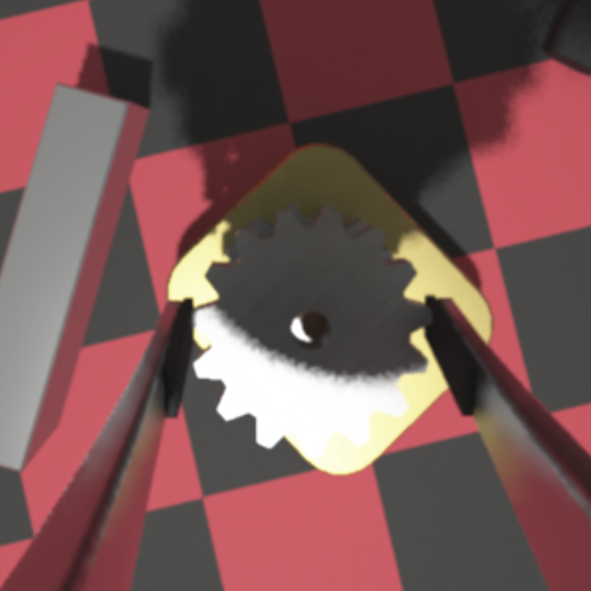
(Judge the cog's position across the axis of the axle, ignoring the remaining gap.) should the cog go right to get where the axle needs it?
yes

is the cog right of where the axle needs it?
no

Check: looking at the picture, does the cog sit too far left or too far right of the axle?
Too far left

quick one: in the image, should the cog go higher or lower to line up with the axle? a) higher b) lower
b

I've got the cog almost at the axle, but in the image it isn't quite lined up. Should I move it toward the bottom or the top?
bottom
